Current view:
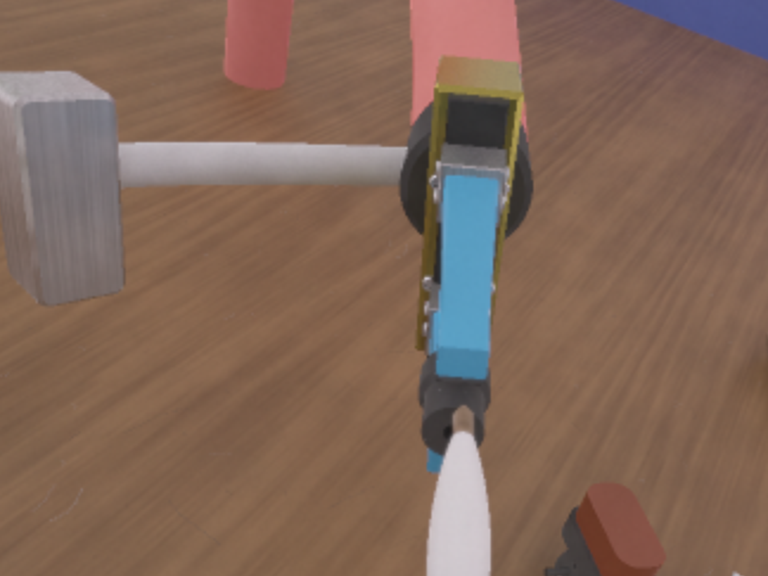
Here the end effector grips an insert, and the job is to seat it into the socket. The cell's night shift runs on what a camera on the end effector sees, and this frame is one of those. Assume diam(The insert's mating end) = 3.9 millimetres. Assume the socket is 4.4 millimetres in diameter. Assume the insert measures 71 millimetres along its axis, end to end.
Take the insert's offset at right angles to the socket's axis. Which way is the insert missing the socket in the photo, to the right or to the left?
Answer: It's missing it to the right.
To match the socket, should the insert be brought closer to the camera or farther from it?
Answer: Farther
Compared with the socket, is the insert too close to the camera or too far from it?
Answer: Too close
